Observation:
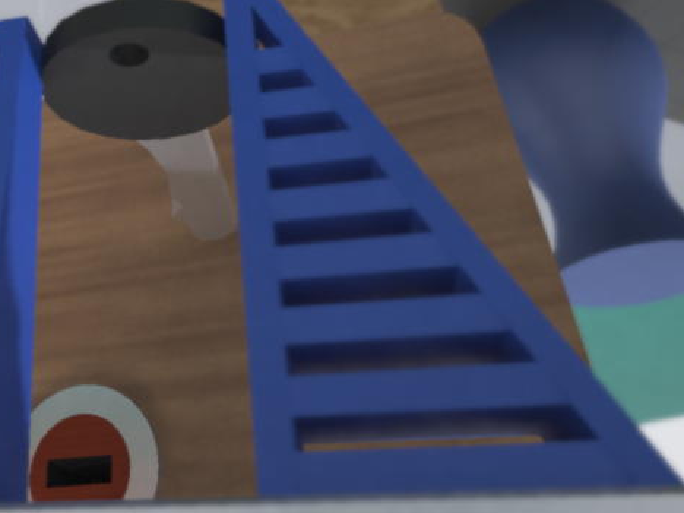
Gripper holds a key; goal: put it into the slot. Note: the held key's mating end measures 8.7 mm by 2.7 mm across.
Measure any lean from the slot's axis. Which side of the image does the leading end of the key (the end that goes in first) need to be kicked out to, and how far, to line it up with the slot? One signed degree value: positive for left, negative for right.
-7°
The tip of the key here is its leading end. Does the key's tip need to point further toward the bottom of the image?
Yes
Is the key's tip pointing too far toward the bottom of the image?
No
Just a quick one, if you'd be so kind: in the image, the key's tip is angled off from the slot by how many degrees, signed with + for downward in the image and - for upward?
-3°
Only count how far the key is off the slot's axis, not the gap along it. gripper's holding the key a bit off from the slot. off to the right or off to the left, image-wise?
to the right
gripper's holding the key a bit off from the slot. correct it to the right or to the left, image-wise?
to the left
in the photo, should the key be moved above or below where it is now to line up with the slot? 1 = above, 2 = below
2
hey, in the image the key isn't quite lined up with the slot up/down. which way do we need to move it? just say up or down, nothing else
down
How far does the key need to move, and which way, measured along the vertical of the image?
31.1 mm toward the bottom
